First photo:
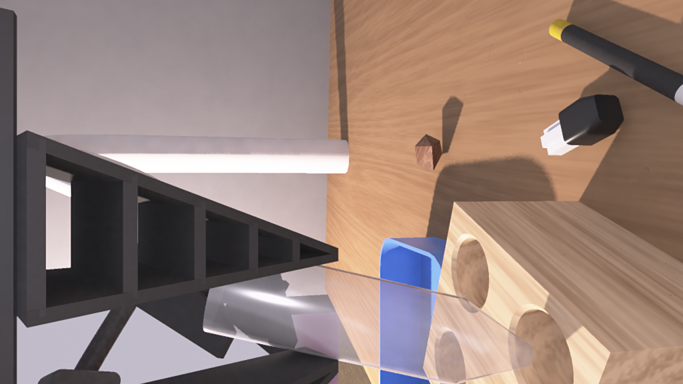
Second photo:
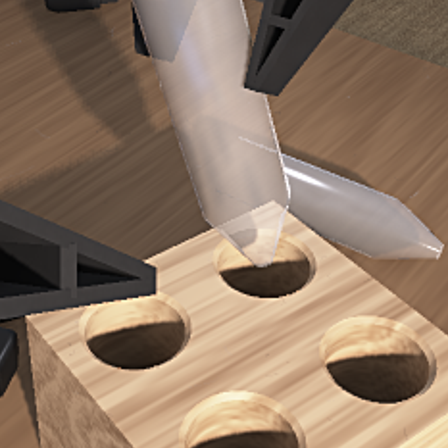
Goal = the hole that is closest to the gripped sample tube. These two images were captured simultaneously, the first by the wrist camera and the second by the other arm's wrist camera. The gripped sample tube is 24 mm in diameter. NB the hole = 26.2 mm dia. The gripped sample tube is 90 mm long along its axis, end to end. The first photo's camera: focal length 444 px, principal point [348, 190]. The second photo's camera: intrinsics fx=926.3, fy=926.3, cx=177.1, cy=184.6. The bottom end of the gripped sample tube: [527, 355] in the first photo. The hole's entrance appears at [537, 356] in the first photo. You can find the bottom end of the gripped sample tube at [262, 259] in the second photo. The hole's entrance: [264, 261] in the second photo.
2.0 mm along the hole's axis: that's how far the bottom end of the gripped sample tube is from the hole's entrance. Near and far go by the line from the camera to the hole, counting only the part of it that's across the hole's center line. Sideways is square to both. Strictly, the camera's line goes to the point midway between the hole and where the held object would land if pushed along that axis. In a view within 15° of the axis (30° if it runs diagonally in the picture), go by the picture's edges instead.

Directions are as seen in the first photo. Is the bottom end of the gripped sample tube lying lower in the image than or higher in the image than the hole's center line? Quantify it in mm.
higher, 0.5 mm

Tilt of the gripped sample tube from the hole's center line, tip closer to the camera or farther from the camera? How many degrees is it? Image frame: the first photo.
closer, 2.9 degrees

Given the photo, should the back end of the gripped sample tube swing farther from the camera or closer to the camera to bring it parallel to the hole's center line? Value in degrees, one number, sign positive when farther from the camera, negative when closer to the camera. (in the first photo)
-2.9

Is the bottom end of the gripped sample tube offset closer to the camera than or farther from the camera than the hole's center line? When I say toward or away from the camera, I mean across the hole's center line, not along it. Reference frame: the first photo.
farther
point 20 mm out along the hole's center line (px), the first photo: [472, 362]
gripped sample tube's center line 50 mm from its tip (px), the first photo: [359, 318]
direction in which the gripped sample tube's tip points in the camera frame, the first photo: [0.97, 0.23, 0.06]
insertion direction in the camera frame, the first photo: [0.98, 0.00, 0.22]
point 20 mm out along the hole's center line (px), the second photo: [269, 206]
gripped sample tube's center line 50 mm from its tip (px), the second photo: [220, 114]
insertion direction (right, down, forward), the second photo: [-0.02, 0.79, 0.61]
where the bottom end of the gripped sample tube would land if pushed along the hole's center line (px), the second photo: [262, 264]
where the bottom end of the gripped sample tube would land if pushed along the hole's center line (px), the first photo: [534, 355]
